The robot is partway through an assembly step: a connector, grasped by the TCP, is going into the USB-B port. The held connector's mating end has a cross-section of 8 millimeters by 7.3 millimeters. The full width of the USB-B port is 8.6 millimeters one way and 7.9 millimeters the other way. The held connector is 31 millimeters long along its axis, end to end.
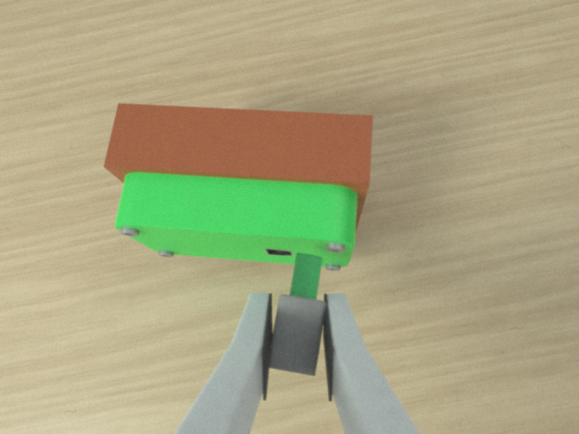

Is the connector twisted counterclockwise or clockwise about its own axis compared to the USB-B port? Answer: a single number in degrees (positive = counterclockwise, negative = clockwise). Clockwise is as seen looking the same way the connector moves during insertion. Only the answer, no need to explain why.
-3

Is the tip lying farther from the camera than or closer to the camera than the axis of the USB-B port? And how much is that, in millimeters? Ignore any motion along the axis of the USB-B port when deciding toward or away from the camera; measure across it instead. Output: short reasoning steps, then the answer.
Tip at [309, 257], USB-B port at [279, 252]
Gap along the axis ≈ 4.5 mm
Pushed straight in, it lands at [310, 241]
Its miss has a component of 13.8 px closer to the camera
Scale that way ≈ 0.69 px/mm
Offset = 13.8 / 0.69 = 20.0 mm
Answer: Closer, 20.0 mm

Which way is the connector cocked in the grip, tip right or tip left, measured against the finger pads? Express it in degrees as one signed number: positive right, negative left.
9
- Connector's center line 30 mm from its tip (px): [292, 367]
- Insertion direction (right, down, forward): [0.10, -0.96, 0.28]
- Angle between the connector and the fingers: 55°
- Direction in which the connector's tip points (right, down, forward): [0.17, -0.95, 0.27]
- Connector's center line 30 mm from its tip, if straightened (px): [300, 368]
